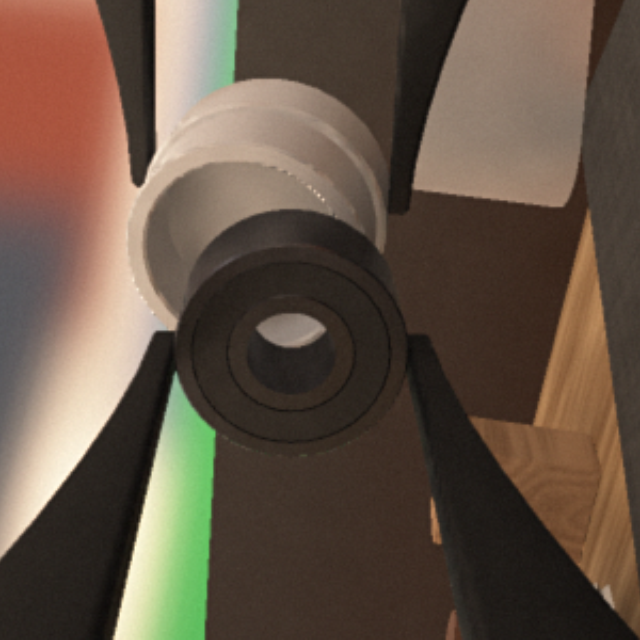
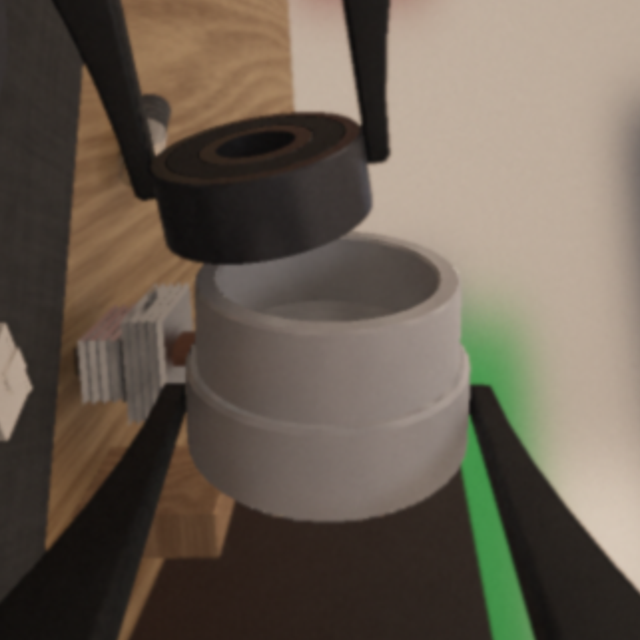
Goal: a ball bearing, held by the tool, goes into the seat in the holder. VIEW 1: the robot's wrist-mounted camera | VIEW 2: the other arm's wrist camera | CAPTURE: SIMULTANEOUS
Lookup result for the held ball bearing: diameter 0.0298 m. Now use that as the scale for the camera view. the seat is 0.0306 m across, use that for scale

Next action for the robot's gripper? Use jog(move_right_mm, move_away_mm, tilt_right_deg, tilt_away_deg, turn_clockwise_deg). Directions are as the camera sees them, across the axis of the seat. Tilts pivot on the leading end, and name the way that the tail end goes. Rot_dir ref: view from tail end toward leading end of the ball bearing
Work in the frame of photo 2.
jog(8.2, -2.9, 10, 4, 0)
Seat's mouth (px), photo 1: x=244, y=258
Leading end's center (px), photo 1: x=291, y=309
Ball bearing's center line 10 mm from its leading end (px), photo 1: x=291, y=350
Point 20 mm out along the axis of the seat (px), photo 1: x=209, y=341
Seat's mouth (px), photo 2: x=327, y=272
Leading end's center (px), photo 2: x=269, y=215
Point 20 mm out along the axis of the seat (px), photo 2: x=328, y=133
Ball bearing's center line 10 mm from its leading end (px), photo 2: x=256, y=149
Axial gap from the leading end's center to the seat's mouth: 0.0074 m
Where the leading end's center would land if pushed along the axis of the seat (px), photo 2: x=269, y=265
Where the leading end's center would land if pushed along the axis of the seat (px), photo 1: x=299, y=280
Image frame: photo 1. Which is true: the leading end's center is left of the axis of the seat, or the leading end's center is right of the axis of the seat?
Right
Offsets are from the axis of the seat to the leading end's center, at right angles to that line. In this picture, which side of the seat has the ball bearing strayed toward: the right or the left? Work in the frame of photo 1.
It has strayed toward the right.
